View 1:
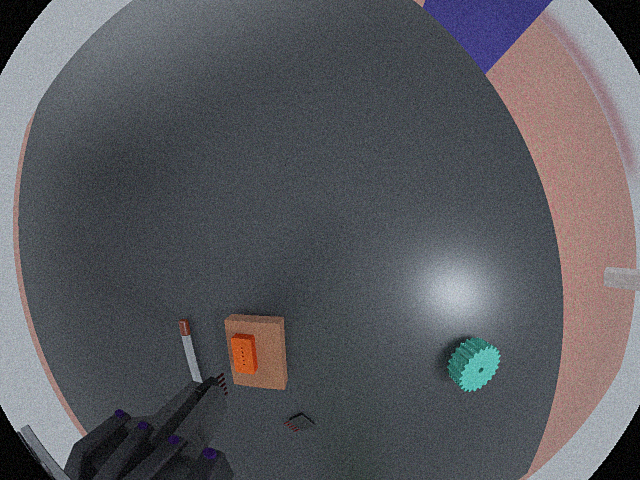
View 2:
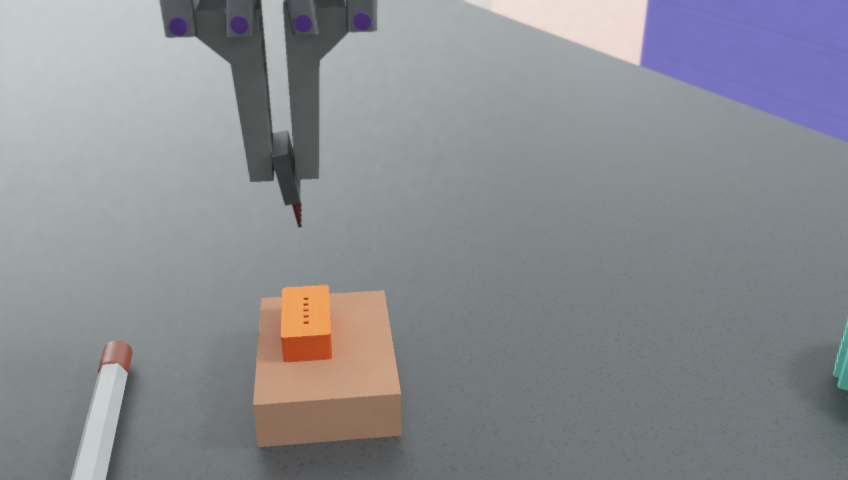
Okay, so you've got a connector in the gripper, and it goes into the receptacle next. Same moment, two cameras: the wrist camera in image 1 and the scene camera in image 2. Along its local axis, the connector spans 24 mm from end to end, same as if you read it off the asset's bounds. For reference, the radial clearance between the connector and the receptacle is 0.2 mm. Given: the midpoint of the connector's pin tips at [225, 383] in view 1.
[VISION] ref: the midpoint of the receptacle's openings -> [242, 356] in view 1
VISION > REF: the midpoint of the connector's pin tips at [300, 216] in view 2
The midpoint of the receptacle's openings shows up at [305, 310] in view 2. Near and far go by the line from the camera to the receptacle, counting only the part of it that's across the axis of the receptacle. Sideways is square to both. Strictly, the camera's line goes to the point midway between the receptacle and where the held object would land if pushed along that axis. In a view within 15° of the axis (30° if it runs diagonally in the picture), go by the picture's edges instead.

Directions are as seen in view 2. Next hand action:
Swing the connector's rear end 10° right, pivoting on its tip. Move the connector 1.1 mm away from the camera. Then slide it straight in.
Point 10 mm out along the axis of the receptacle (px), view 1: [237, 363]
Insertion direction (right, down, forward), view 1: [0.02, 0.01, 1.00]
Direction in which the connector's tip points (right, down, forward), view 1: [0.20, 0.02, 0.98]
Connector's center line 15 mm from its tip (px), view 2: [287, 170]
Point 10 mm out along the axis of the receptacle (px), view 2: [303, 282]
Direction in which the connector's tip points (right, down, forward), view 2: [0.18, 0.86, 0.47]
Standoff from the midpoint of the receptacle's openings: 33.5 mm
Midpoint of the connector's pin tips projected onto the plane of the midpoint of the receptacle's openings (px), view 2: [307, 311]
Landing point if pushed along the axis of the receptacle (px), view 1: [243, 358]
